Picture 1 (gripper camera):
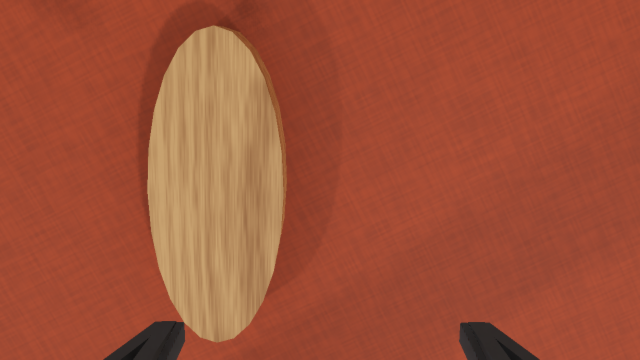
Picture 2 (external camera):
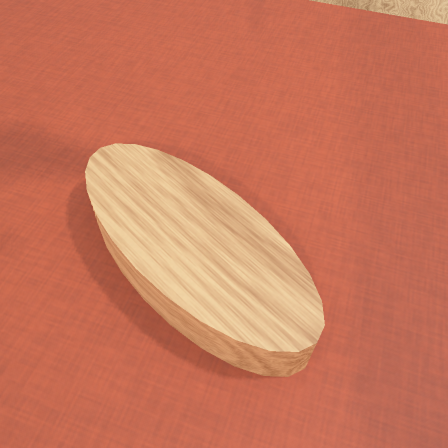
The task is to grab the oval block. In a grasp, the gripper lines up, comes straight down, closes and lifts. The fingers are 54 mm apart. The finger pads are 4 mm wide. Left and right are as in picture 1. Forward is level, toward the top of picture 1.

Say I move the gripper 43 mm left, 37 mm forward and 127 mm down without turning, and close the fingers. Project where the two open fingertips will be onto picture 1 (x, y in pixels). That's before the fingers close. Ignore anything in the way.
[139, 89] and [280, 90]

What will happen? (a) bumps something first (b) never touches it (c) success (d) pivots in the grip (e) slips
c

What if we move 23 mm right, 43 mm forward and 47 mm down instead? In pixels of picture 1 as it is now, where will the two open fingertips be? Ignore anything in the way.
[306, 92] and [518, 93]

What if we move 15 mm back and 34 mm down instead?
[216, 324] and [428, 325]

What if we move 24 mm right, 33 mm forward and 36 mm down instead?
[309, 135] and [534, 136]
